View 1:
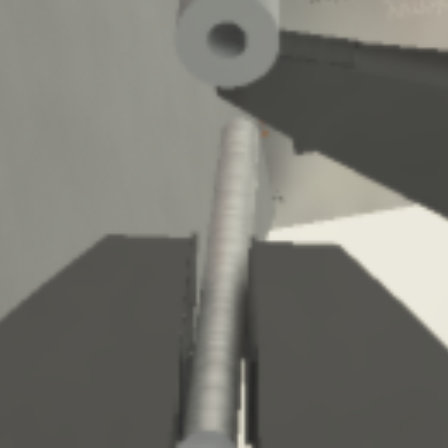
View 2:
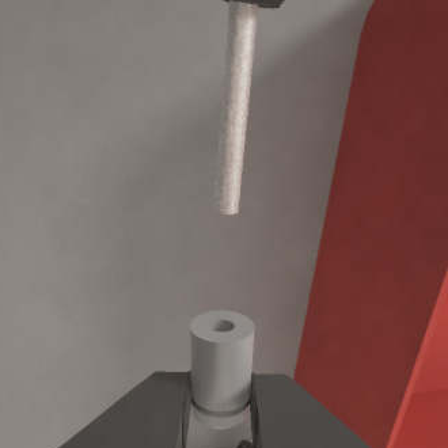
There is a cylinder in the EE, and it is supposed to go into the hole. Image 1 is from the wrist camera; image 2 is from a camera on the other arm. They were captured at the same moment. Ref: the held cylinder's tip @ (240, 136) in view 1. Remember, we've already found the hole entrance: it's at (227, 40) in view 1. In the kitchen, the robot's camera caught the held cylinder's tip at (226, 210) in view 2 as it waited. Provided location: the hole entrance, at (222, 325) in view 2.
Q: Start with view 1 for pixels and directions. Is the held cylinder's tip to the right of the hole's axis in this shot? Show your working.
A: Tip at (240, 136), hole at (227, 40)
Gap along the axis ≈ 24.7 mm
Pushed straight in, it lands at (243, 40)
Its miss has a component of 16.4 px to the right
Scale that way ≈ 7.84 px/mm
Offset = 16.4 / 7.84 = 2.1 mm
So: yes
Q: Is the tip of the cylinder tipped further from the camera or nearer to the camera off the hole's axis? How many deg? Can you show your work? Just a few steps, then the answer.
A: If it were straight, the cylinder would be seen about 30° from end-on
It's seen about 26° from end-on
Its rear end leans 30 - 26 = 4° nearer to the camera, so its tip points further from the camera
So: further, 4 deg
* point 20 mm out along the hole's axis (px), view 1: (222, 116)
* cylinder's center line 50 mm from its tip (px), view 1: (211, 423)
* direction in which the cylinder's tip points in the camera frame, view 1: [0.02, -0.47, 0.88]
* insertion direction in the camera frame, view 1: [0.00, -0.53, 0.85]
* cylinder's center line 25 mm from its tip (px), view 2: (240, 44)
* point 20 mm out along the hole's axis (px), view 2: (224, 232)
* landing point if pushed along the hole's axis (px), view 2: (223, 330)
